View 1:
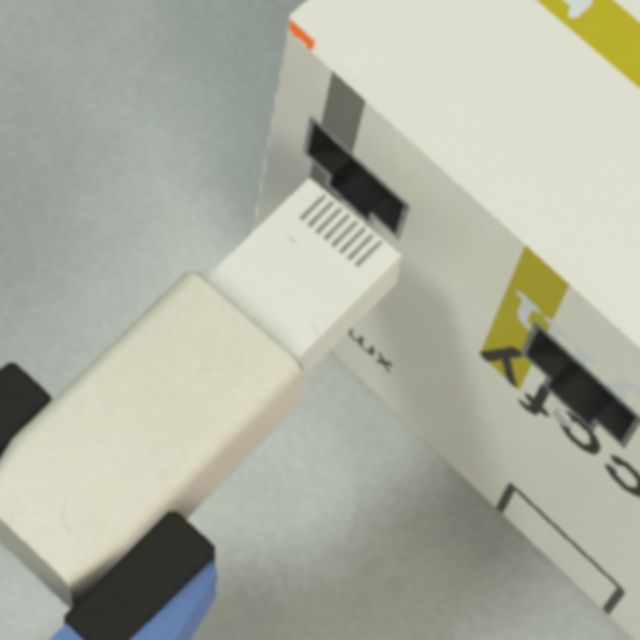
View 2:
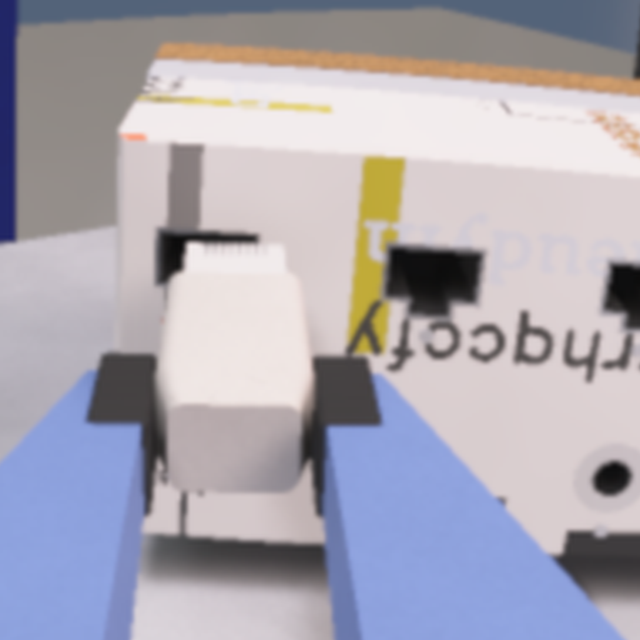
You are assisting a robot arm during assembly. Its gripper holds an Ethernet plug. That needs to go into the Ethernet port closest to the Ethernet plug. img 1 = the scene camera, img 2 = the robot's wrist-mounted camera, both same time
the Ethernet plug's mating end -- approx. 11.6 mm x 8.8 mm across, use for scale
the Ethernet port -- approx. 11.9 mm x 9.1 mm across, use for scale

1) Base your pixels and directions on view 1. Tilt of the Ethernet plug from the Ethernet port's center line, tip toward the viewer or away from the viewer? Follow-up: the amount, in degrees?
Toward, 1.1 deg

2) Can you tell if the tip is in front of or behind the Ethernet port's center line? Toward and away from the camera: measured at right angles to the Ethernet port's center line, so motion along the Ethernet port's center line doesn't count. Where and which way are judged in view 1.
In front

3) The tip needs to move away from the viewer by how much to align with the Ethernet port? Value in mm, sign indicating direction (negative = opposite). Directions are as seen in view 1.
1.5

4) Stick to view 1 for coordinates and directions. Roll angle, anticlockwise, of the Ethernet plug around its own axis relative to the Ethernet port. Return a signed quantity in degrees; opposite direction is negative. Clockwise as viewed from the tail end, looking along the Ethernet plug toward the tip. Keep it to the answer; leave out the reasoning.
2.5

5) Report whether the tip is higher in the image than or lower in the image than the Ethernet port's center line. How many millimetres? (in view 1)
Lower, 3.6 mm

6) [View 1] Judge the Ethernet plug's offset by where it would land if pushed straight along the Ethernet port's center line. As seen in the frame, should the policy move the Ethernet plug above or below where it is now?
Above
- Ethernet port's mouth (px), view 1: [355, 178]
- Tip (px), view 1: [354, 229]
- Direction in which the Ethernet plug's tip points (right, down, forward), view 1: [0.71, -0.65, 0.28]
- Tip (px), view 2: [235, 268]
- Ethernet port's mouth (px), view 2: [205, 260]
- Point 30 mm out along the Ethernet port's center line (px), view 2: [187, 355]
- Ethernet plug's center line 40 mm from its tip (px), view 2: [234, 426]
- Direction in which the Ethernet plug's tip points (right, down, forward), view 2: [-0.02, -0.41, 0.91]
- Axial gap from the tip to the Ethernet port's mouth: 4.2 mm
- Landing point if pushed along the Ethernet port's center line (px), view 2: [236, 257]
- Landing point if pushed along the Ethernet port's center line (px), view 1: [385, 202]
